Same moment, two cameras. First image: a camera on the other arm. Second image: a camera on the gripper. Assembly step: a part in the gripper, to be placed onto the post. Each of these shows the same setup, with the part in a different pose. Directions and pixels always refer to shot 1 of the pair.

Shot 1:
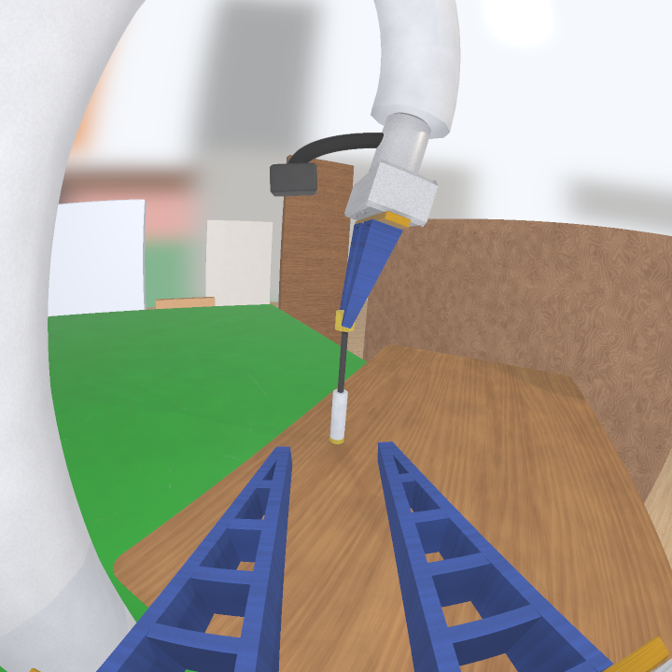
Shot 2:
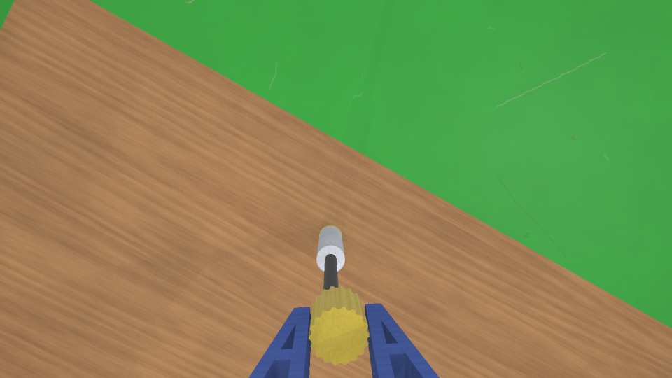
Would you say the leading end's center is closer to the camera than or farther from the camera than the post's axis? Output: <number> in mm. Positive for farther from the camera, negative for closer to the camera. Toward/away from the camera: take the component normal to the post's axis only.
2
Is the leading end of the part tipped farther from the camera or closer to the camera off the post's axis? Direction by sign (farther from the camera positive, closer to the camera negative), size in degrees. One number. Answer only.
-1
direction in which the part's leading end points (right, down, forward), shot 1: [-0.06, 0.97, 0.24]

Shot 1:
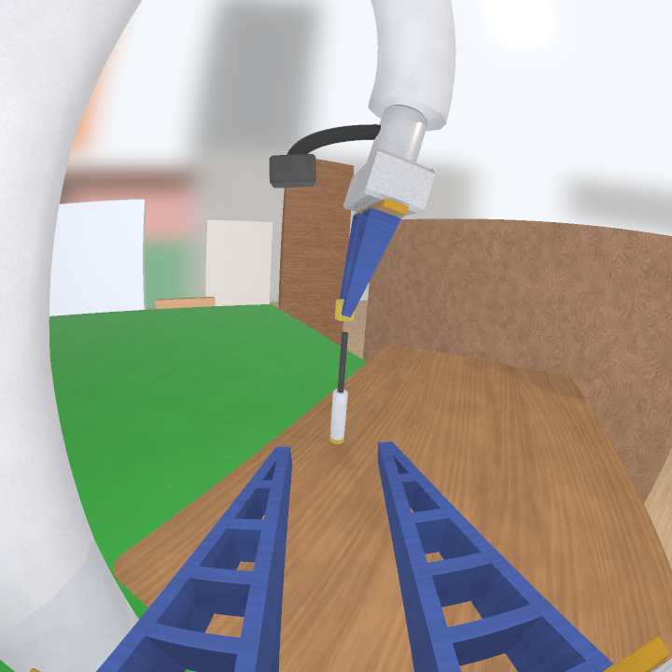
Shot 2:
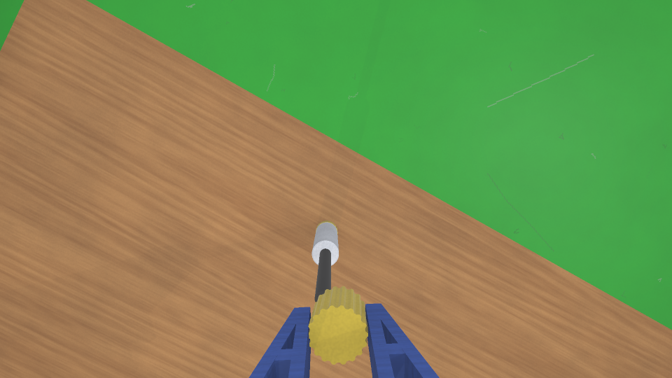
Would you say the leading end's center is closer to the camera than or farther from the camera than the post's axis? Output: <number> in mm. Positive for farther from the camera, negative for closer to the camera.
6
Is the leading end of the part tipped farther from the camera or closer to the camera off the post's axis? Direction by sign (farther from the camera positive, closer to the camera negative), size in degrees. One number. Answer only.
4
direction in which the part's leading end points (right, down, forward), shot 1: [-0.03, 0.95, 0.32]

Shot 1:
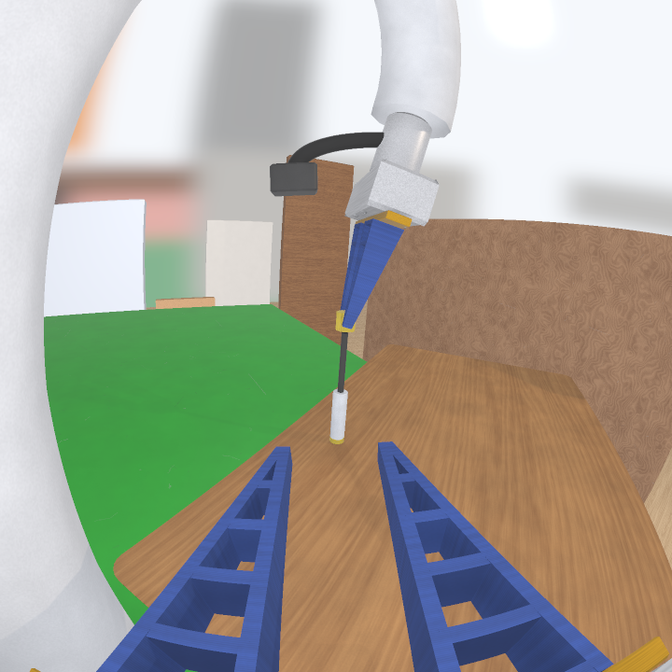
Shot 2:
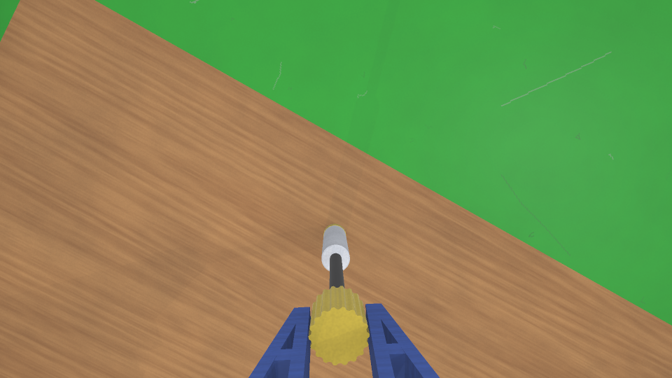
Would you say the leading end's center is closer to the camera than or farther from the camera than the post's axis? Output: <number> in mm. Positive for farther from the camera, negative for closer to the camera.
0
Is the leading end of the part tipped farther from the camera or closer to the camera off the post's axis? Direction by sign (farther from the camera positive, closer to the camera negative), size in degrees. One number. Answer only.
0
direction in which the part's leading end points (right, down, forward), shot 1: [-0.06, 0.96, 0.26]
